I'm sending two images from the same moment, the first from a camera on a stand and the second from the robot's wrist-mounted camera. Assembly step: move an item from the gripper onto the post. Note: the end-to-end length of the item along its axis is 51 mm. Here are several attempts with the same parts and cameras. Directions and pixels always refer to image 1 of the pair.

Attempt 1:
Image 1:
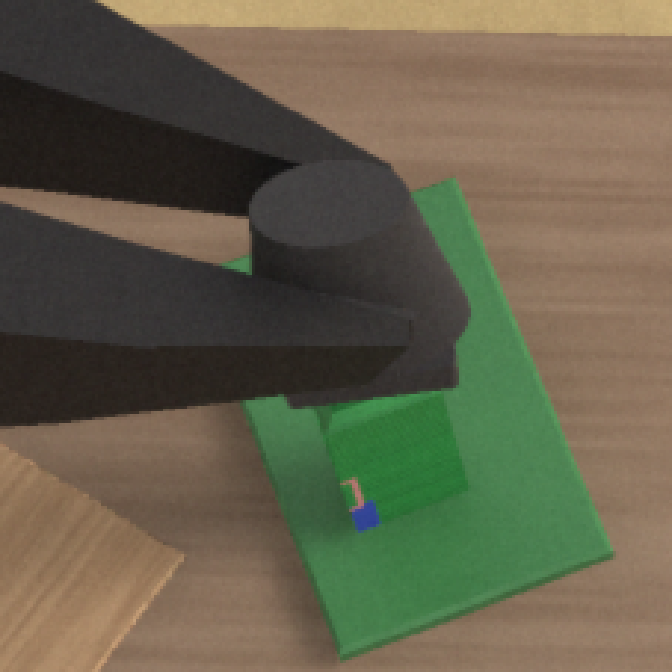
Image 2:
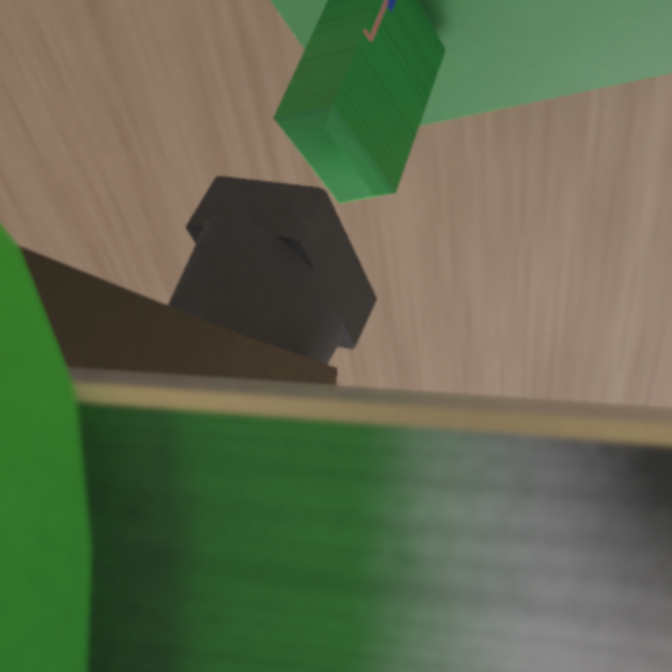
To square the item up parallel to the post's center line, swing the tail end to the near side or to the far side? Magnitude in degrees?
Far side, 7 degrees
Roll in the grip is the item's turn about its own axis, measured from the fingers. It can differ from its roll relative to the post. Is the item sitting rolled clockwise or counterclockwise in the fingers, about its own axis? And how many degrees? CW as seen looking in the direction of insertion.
0 degrees
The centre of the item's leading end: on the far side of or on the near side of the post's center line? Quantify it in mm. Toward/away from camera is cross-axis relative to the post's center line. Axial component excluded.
Near side, 1.4 mm
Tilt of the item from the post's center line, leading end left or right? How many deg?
Left, 1 degree

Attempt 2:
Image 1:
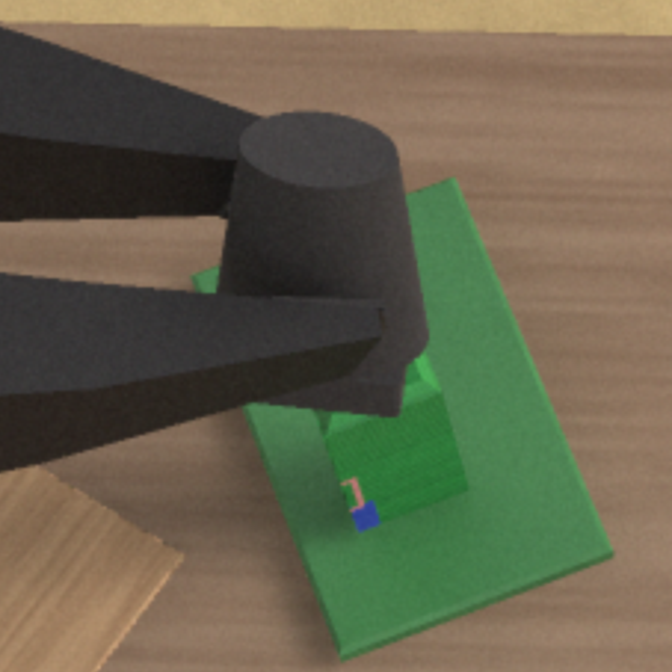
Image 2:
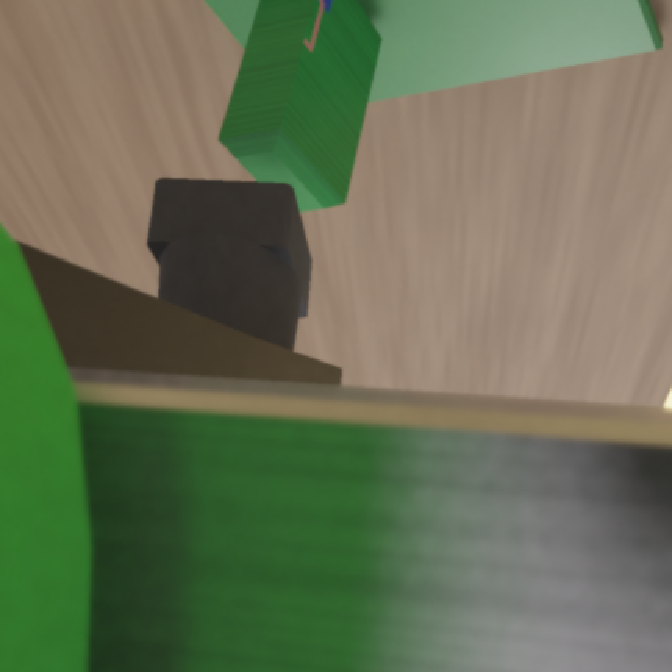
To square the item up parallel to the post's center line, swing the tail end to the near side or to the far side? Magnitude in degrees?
Near side, 3 degrees
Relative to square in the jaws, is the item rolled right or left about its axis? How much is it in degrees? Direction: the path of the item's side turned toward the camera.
Left, 17 degrees
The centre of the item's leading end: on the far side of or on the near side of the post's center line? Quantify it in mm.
Near side, 0.4 mm
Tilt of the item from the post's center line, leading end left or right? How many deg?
Left, 9 degrees

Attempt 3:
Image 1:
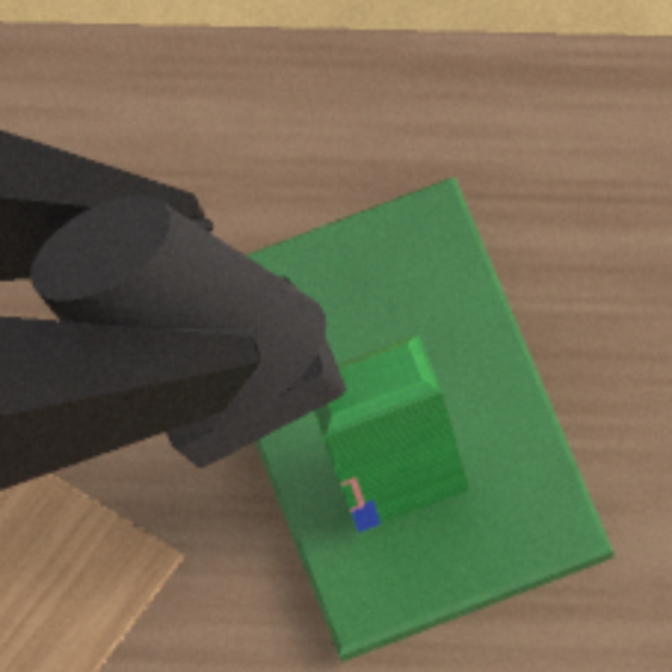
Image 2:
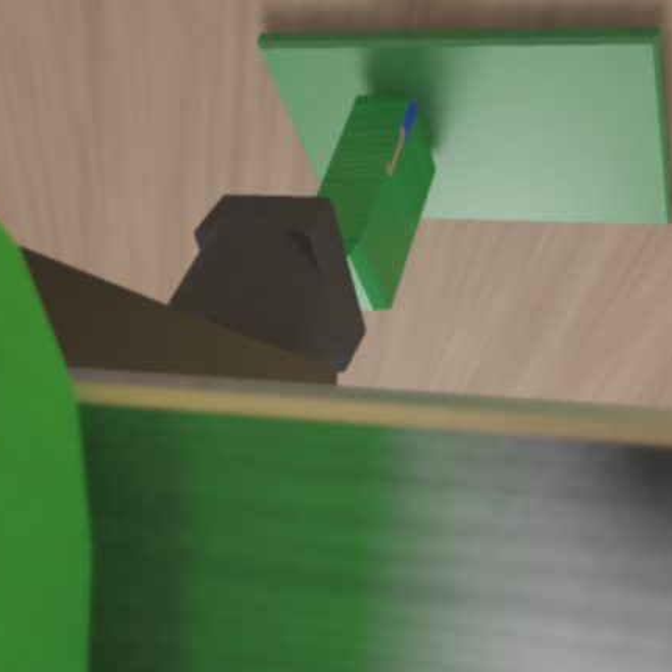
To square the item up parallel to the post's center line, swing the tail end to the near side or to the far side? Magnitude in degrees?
Far side, 1 degree
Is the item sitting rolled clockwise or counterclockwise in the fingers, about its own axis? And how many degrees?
0 degrees
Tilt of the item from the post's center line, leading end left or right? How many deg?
Right, 14 degrees

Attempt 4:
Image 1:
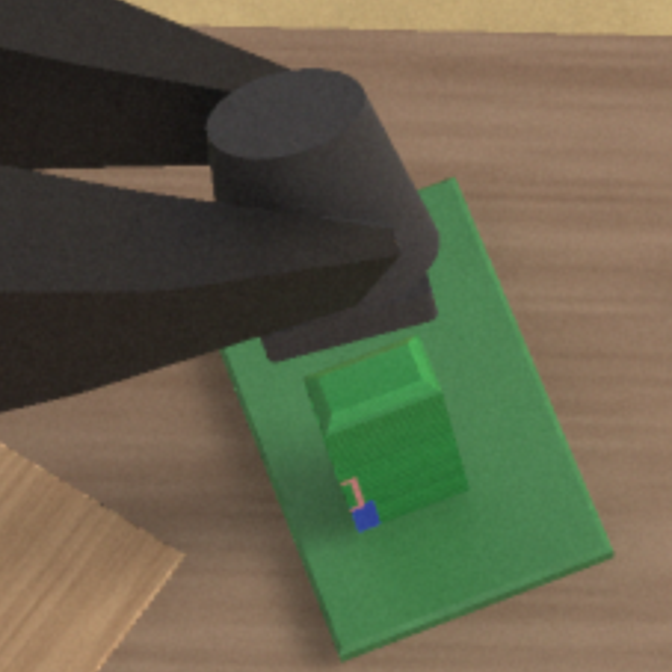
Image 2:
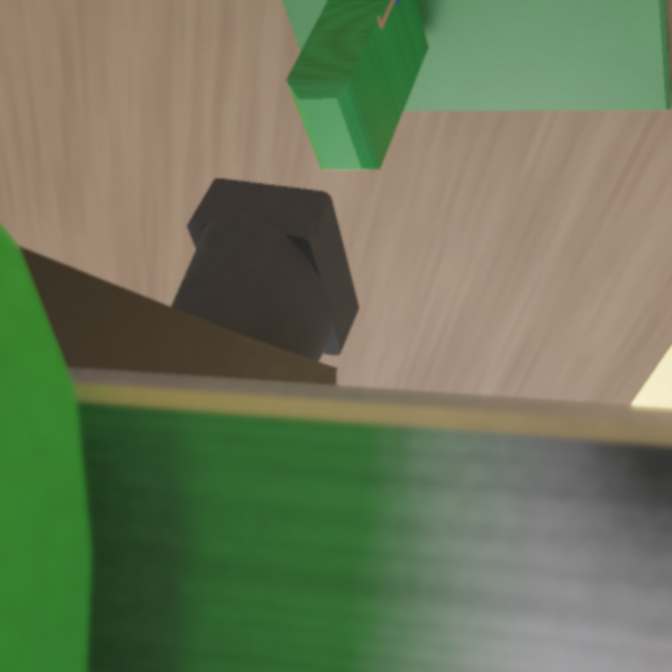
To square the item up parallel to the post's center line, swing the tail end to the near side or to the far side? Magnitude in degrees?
Far side, 2 degrees
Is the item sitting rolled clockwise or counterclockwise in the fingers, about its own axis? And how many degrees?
Clockwise, 6 degrees
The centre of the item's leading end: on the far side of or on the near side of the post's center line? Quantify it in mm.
Far side, 1.7 mm
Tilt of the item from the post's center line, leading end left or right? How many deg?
0 degrees

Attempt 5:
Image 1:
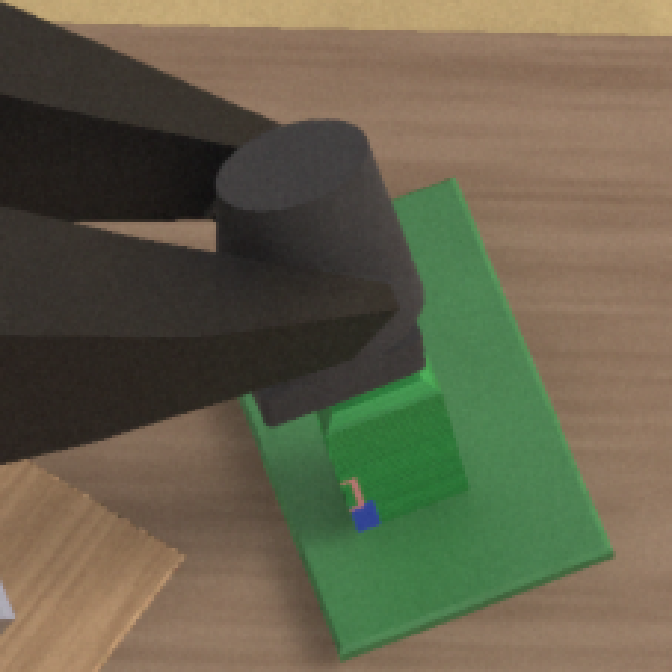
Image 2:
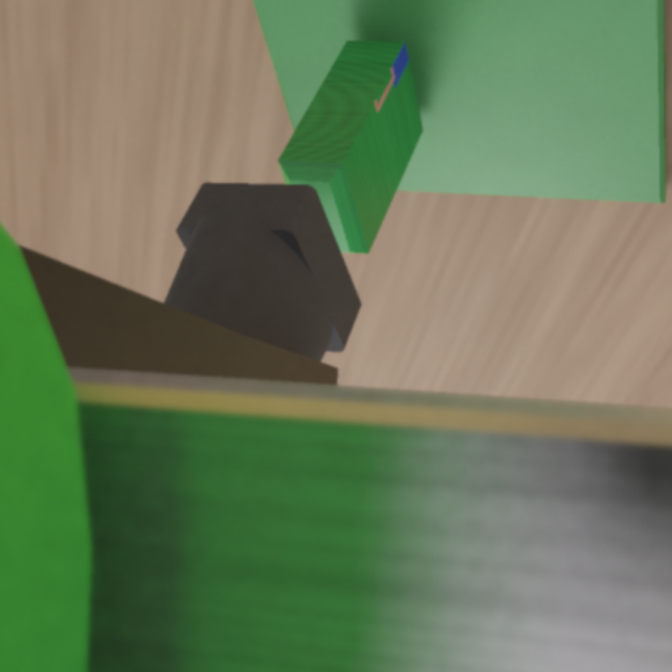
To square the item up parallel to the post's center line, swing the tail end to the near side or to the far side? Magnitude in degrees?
0 degrees
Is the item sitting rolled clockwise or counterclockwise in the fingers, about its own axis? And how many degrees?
0 degrees
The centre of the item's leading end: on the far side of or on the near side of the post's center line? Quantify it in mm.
Near side, 0.1 mm
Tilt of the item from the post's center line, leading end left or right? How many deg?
Left, 4 degrees

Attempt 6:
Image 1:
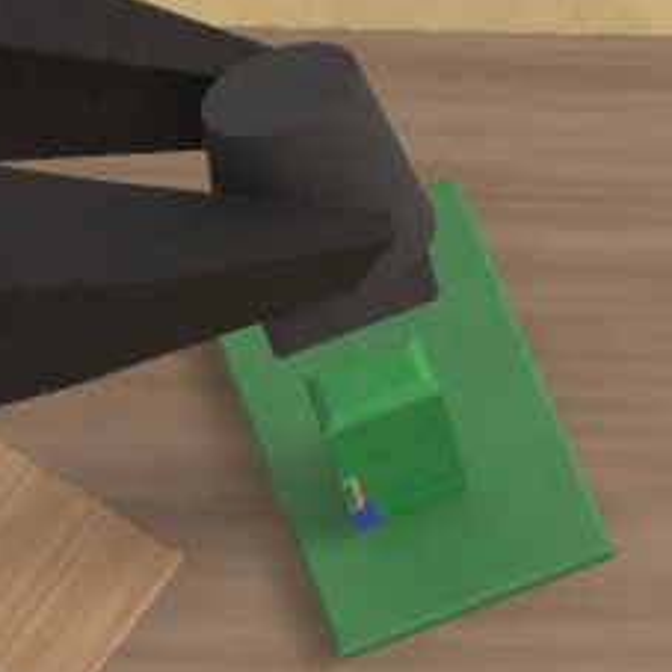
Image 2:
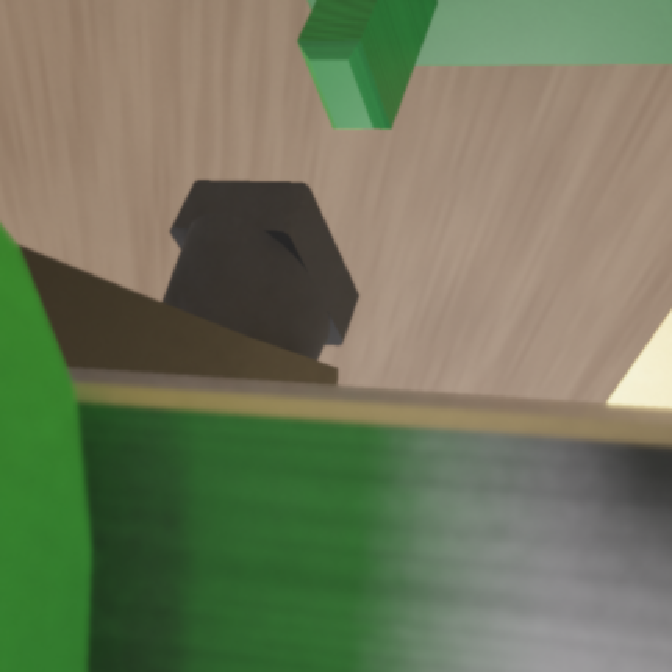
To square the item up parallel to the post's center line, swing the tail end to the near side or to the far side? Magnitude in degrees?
0 degrees
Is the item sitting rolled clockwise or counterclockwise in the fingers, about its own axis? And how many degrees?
0 degrees
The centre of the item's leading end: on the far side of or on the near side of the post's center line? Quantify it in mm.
0.0 mm
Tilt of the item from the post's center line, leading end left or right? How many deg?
0 degrees
